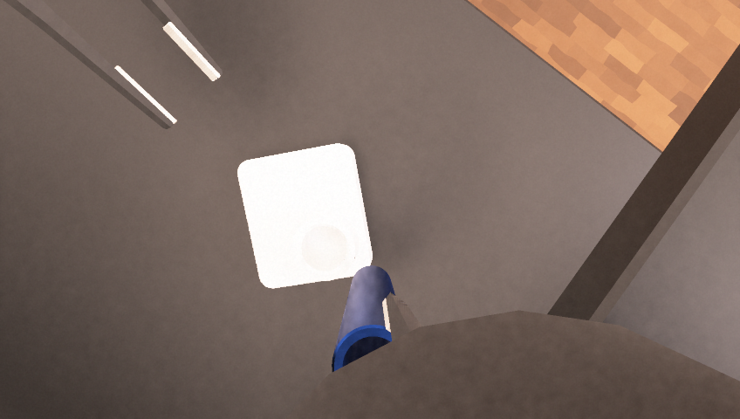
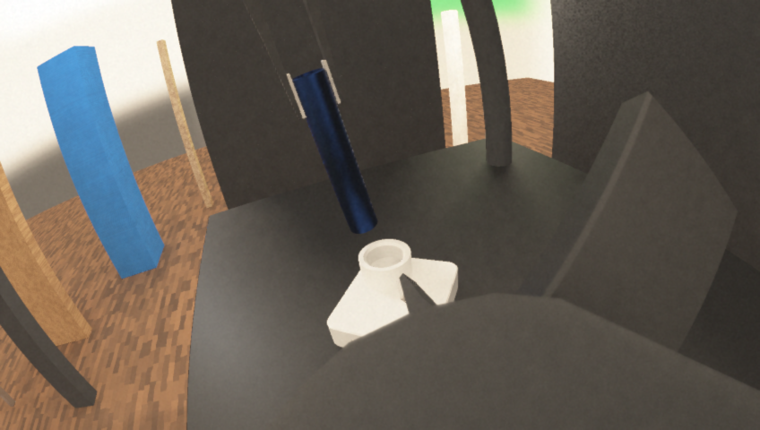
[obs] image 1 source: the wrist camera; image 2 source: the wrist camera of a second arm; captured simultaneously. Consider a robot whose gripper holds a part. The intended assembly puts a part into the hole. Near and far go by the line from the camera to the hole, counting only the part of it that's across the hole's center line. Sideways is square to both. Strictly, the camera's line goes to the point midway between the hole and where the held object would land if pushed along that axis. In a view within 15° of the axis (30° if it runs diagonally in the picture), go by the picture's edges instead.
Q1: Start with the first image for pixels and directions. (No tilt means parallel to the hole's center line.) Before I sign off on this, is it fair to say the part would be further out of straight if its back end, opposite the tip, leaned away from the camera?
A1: No
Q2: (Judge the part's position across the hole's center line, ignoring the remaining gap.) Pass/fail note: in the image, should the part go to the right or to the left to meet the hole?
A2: To the left
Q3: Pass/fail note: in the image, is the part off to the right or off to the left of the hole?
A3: Off to the right
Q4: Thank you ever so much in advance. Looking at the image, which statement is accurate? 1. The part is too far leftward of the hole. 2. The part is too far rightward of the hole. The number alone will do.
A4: 2
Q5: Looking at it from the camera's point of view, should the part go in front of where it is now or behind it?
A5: front
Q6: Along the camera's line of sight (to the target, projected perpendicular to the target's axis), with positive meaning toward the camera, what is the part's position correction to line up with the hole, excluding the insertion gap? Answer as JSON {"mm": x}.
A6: {"mm": 2.9}
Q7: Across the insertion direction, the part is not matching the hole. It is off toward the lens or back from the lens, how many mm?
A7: Back from the lens, 2.9 mm.
